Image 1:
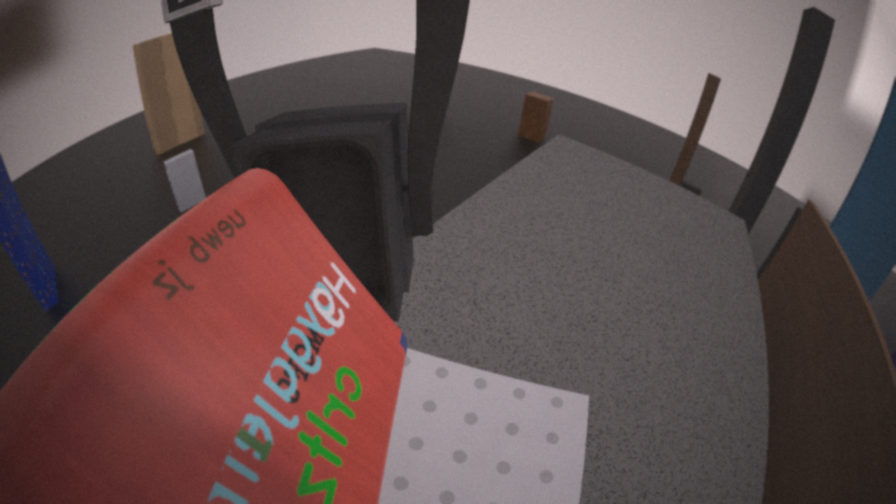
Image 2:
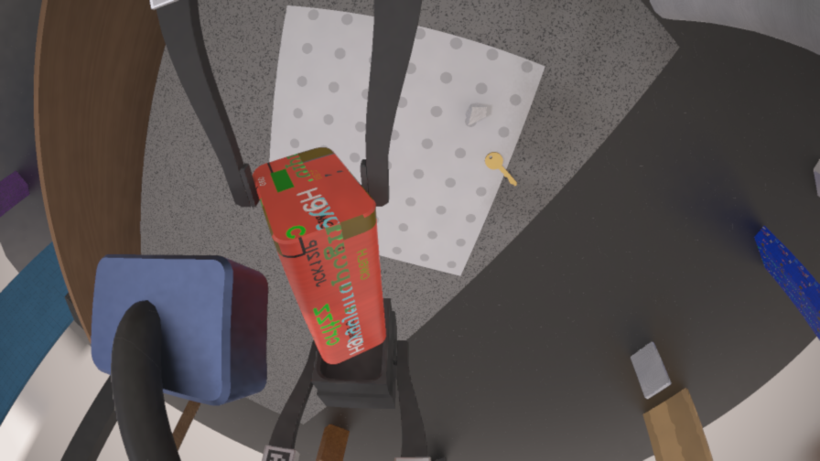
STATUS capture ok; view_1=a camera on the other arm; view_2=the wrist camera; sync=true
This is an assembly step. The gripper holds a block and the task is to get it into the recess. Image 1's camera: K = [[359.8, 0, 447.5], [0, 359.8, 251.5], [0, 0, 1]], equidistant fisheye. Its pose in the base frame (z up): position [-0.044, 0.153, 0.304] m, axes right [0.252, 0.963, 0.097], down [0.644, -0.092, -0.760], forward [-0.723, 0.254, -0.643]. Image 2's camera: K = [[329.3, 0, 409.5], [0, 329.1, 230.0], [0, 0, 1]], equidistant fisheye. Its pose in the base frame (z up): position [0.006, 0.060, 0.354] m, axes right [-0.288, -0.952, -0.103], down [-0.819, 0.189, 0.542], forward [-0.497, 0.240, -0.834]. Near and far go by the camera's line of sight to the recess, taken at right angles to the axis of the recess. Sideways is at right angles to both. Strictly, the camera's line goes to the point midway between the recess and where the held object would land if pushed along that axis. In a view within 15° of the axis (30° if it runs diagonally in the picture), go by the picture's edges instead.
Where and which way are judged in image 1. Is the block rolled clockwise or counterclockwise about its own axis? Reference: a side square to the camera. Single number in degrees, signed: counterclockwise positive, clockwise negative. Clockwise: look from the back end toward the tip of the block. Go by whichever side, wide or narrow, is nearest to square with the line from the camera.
-19.6

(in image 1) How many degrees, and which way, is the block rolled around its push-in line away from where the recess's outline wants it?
30.6° counterclockwise.

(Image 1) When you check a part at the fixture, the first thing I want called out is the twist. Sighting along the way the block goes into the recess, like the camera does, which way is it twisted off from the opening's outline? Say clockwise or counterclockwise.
counterclockwise

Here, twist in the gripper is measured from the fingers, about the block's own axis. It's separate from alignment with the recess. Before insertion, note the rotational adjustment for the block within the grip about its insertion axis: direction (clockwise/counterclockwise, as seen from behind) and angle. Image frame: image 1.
Clockwise, 30.6°

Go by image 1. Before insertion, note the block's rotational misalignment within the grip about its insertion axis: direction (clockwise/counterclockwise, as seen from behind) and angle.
Counterclockwise, 30.6°

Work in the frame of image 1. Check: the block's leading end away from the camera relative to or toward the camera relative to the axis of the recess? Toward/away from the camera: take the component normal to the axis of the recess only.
Toward

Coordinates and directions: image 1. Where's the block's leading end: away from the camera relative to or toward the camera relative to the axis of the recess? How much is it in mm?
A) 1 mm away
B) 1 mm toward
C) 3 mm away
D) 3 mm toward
D

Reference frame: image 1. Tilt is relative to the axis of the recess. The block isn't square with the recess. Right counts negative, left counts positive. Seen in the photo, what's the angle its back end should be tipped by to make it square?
-2.9°
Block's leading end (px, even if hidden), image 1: (290, 294)
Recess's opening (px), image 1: (316, 240)
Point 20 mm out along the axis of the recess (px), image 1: (290, 285)
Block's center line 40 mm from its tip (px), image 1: (193, 466)
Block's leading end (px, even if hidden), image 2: (338, 315)
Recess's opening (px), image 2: (352, 337)
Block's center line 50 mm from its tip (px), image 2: (319, 244)
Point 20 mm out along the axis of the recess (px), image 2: (346, 318)
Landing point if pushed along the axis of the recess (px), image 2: (348, 340)
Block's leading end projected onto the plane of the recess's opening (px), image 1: (324, 234)

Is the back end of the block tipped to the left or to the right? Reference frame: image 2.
right

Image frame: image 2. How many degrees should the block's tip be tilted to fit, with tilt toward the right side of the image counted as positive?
2.5°
